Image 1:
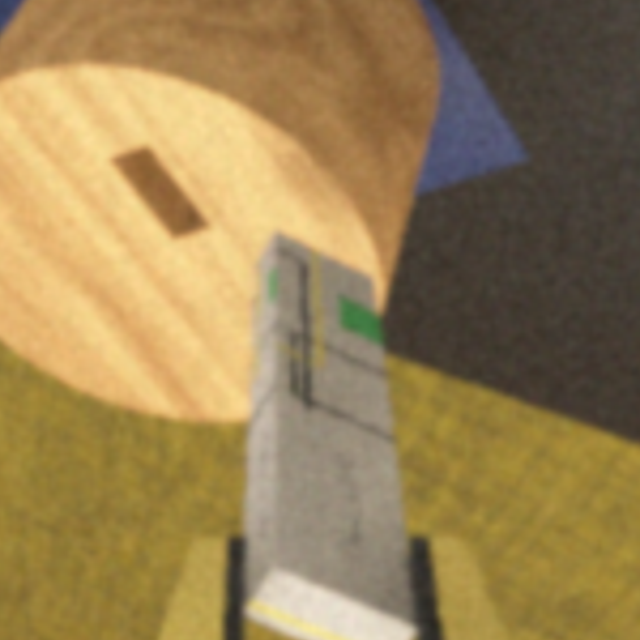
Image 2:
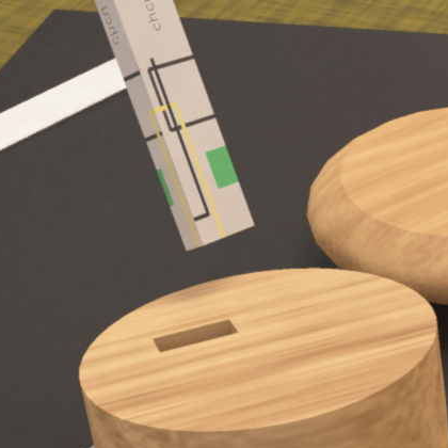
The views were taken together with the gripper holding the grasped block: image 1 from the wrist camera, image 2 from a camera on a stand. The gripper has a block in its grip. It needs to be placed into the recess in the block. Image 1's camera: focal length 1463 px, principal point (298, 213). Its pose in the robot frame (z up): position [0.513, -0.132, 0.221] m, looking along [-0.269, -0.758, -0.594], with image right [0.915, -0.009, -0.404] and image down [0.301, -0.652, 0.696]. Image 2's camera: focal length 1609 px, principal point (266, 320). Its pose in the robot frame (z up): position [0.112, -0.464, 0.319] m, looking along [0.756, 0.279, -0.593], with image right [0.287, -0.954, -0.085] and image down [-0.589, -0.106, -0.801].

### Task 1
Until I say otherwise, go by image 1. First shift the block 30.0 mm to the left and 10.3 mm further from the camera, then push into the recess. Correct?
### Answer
Not yet. Swing the block's back end 8.1° to the left and 20.2° further from the camera, pivoting on its leading end. Twist it 30.7° clockwise, as seen from its back end. Then make that move, and push it straight in.

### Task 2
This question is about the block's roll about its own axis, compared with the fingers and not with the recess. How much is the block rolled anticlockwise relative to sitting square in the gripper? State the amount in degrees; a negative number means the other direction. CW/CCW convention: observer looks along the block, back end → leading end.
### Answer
-28.4
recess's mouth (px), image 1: (161, 193)
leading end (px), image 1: (314, 270)
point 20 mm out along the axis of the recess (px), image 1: (126, 268)
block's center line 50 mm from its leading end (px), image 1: (321, 439)
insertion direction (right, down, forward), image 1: [0.23, -0.66, 0.72]
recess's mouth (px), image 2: (195, 335)
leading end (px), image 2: (220, 238)
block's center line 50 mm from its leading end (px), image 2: (156, 63)
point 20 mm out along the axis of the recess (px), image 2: (182, 264)
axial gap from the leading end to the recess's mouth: 13.9 mm
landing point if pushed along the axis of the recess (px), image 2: (228, 284)
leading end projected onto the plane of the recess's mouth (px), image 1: (331, 217)
